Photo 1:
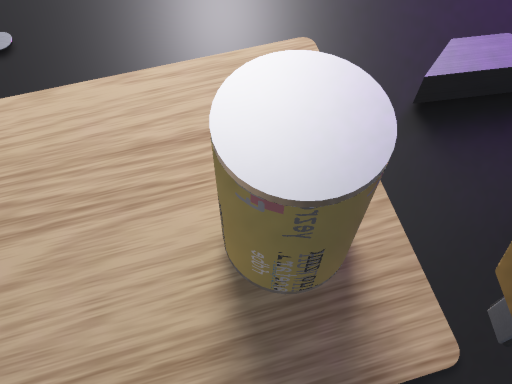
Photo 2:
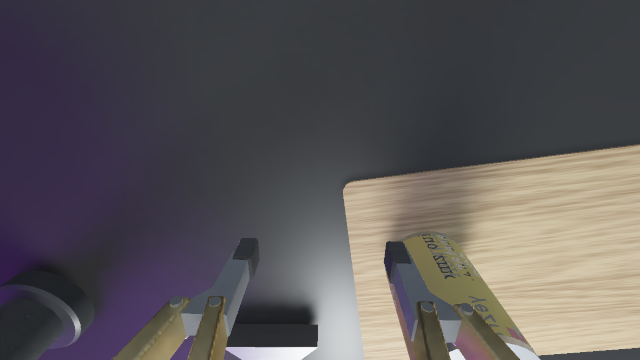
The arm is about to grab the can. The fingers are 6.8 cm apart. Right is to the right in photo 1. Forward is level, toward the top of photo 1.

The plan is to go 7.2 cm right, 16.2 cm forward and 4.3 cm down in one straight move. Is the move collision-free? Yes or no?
Yes
